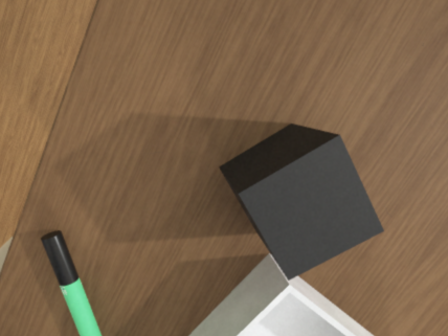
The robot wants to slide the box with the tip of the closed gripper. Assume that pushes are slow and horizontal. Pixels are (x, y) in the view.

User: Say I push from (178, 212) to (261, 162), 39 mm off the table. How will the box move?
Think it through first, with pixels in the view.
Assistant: In the view, it goes mostly right.
The center of mass is at (289, 194).
The push's line passes above the center of mass.
Pushing right, above the center of mass, turns it clockwise.
Answer: It slides, and turns clockwise by about 35° (seen from above).
